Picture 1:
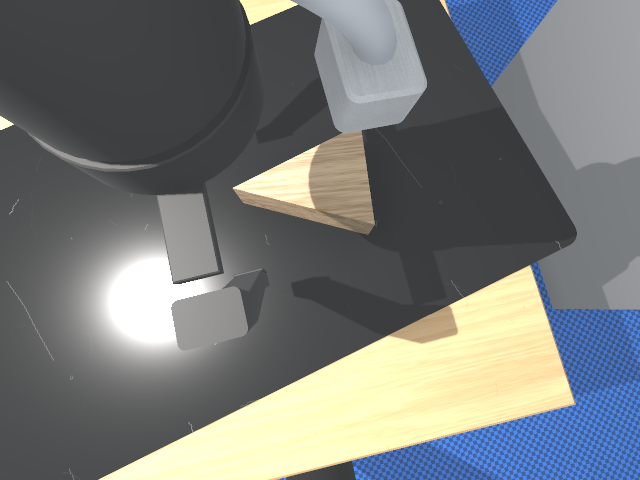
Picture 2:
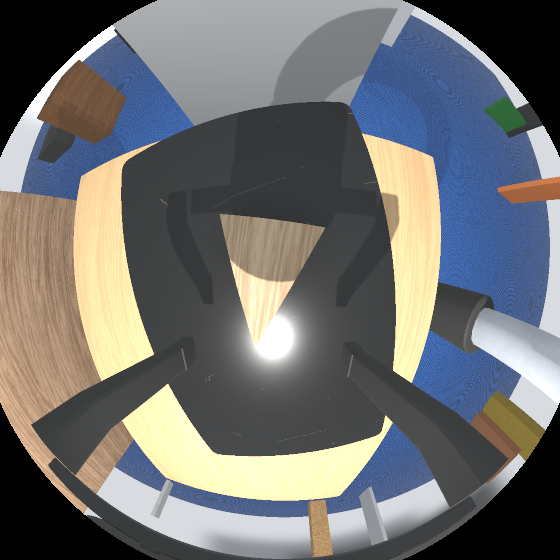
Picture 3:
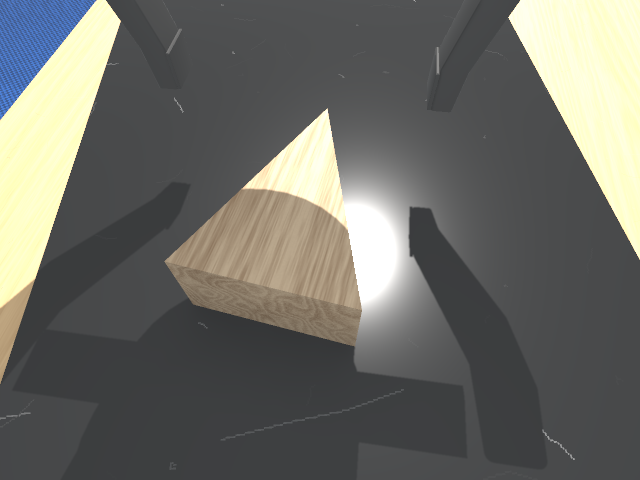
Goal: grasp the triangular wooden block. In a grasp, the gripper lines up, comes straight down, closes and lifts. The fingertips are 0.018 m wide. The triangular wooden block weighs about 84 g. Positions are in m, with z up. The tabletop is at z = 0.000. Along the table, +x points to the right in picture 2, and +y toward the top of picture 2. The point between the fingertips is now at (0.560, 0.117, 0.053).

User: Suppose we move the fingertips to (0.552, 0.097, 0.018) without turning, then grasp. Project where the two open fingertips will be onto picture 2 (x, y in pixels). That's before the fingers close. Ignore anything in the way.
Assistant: (205, 348) and (320, 353)

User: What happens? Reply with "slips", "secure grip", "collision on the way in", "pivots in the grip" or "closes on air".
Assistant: closes on air

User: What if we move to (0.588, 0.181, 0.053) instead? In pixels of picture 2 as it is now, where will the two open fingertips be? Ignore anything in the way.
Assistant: (225, 260) and (387, 264)

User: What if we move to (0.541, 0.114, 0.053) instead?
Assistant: (174, 349) and (315, 358)

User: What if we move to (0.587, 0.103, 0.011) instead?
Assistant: (241, 341) and (354, 341)

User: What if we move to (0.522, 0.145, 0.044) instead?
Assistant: (155, 306) and (289, 314)

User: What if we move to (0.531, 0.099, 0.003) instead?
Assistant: (193, 338) and (296, 344)

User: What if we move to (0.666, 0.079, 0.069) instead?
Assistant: (338, 404) and (441, 380)

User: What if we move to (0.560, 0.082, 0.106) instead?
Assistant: (176, 431) and (353, 442)
